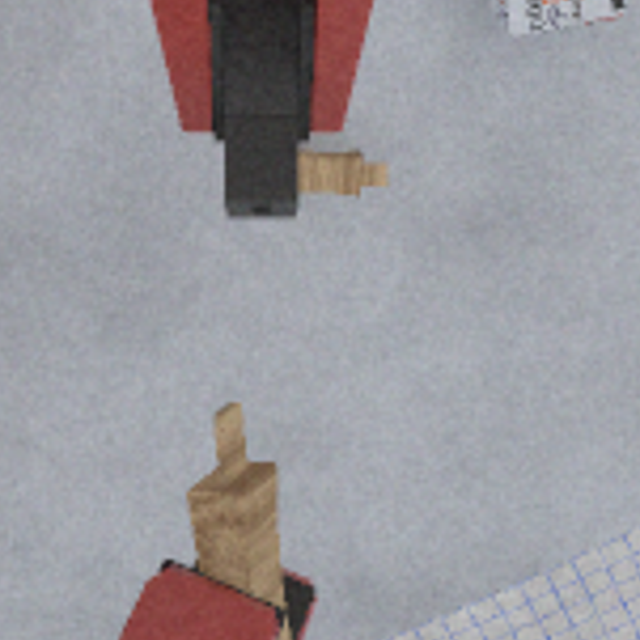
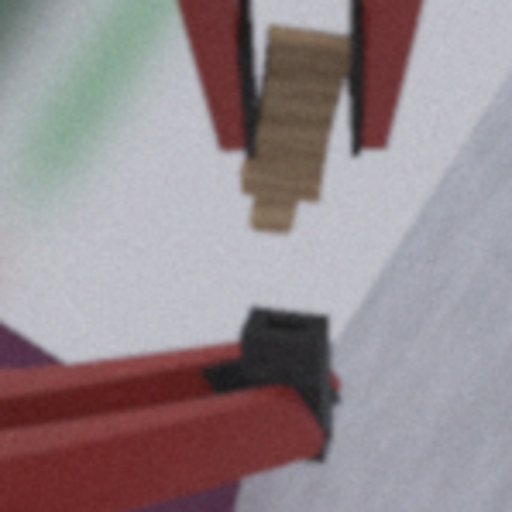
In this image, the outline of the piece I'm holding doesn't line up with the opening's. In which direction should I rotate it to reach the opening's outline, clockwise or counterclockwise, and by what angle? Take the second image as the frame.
Clockwise, 19°.
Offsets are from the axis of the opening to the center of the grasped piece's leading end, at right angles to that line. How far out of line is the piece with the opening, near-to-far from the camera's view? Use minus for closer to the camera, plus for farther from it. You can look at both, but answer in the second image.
-3 mm
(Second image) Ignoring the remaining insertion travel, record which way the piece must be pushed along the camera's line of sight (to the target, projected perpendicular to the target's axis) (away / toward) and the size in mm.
Away, 3 mm
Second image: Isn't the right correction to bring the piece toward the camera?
No
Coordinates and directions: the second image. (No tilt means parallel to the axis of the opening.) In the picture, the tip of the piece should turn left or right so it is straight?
right
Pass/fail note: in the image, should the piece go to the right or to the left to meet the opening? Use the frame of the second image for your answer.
To the right
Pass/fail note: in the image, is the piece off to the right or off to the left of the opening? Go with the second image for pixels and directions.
Off to the left
